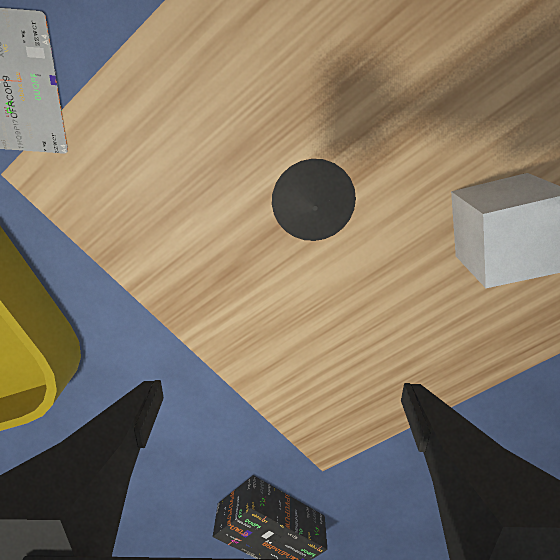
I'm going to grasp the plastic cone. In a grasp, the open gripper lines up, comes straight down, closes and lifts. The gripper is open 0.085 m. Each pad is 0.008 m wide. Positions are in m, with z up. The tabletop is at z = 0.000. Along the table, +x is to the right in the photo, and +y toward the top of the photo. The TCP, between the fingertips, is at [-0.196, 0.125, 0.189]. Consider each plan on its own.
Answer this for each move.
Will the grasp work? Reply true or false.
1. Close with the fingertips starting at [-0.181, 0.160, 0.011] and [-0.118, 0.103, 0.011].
false
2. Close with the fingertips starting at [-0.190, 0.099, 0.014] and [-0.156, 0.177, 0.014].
false
